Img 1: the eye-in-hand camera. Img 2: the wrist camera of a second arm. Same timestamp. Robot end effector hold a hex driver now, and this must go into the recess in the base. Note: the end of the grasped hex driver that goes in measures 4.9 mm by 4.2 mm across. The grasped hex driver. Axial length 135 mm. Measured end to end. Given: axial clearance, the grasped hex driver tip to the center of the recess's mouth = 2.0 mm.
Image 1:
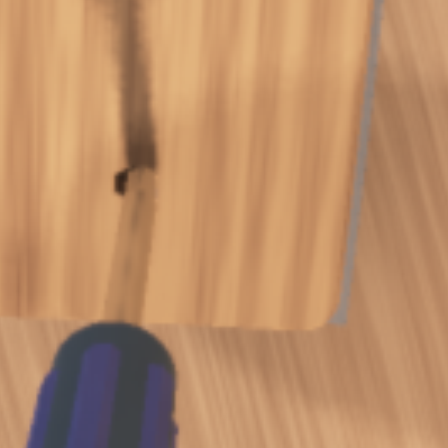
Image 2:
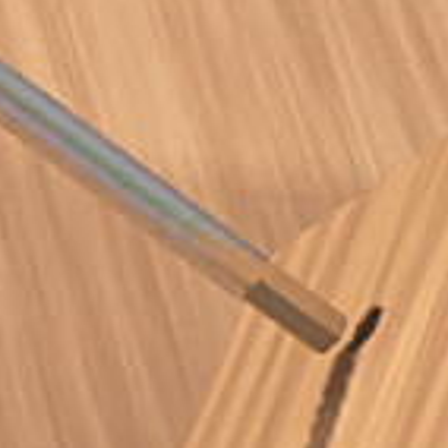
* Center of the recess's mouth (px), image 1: (129, 183)
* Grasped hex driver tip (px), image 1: (143, 179)
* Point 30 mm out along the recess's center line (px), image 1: (129, 264)
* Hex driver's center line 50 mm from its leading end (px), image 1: (120, 332)
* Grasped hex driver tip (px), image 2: (331, 336)
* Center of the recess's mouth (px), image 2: (364, 328)
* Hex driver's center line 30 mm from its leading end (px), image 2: (80, 151)
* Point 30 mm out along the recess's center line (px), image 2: (102, 153)
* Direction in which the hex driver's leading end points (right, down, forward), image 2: [0.79, 0.54, 0.29]
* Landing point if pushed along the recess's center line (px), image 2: (348, 347)
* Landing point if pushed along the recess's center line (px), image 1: (142, 175)
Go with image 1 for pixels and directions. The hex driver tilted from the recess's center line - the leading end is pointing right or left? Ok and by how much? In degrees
Right, 3°
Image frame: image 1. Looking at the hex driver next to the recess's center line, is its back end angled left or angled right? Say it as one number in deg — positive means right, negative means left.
-3
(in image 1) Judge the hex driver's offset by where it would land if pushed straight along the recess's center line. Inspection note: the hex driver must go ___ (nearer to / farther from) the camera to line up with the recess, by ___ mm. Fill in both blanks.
Farther from, 1 mm
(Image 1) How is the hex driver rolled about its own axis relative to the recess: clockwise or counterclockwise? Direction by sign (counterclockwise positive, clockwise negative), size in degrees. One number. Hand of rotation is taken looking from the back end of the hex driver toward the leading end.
1
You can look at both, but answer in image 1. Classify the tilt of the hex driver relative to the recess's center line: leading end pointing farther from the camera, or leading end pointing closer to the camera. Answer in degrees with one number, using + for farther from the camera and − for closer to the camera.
-1
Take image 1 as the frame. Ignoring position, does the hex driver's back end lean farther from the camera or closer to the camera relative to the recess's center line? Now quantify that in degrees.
Farther, 1°
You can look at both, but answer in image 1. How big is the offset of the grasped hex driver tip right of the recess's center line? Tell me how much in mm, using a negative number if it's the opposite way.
2
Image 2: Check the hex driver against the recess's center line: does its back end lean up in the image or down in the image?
Up
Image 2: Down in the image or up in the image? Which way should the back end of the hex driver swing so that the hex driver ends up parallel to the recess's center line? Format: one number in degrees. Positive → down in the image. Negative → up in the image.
3
